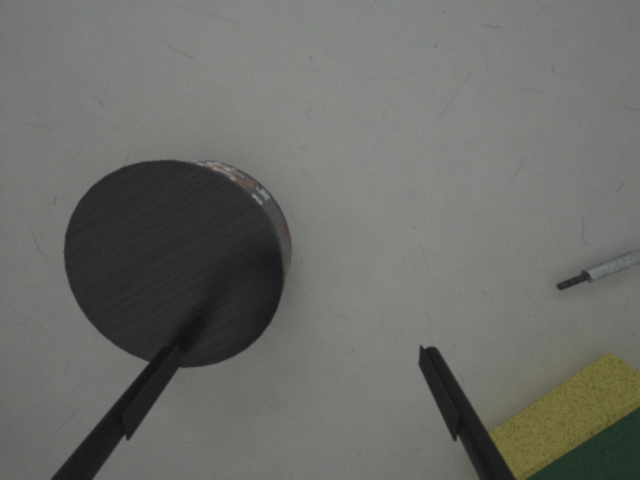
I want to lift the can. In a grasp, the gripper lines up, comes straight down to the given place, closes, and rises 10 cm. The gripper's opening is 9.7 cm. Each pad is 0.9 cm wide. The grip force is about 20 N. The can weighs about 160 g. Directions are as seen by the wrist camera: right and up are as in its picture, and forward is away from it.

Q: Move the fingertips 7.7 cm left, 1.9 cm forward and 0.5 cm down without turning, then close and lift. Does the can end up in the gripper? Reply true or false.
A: false

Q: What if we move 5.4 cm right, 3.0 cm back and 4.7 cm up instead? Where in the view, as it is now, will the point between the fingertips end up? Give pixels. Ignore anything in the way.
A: [465, 237]

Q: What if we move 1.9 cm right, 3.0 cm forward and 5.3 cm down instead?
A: [340, 439]
